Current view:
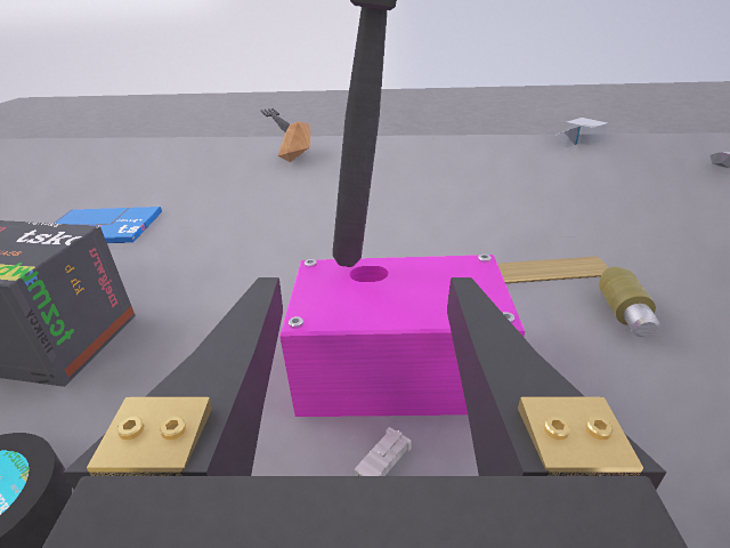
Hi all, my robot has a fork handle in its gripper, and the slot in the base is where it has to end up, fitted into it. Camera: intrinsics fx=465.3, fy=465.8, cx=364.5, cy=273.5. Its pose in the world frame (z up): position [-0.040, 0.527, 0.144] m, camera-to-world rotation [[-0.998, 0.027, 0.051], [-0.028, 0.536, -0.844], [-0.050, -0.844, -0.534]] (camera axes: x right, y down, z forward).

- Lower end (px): (345, 263)
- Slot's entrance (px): (368, 273)
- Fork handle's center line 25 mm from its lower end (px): (351, 211)
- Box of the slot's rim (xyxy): [349, 265, 388, 282]
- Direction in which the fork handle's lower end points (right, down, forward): [-0.12, 0.86, 0.50]
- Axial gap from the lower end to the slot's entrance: 0.0040 m
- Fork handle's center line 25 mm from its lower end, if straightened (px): (341, 211)
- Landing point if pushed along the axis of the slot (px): (346, 271)
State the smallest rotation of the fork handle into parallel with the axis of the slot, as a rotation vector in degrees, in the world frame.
[-2, 10, 0]
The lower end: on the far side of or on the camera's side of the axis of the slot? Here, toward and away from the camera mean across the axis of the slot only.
Far side
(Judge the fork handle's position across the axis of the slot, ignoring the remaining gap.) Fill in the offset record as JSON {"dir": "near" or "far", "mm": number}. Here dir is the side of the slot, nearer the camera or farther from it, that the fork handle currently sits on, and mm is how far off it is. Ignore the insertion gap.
{"dir": "far", "mm": 3.1}
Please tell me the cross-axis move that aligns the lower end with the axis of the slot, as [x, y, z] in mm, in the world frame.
[-10.0, 2.4, 0.0]
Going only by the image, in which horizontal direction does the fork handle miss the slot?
Leftward
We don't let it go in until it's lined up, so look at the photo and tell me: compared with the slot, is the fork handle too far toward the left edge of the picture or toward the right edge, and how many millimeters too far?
Toward the left edge, 9.8 mm
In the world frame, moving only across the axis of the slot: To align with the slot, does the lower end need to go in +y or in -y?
+y
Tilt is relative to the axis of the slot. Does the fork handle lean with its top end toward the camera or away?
away
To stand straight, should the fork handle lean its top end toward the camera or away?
toward
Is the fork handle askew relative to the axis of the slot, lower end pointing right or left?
Left
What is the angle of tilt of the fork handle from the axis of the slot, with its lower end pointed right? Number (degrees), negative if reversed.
-9.7
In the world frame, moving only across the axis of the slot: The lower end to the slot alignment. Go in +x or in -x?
-x
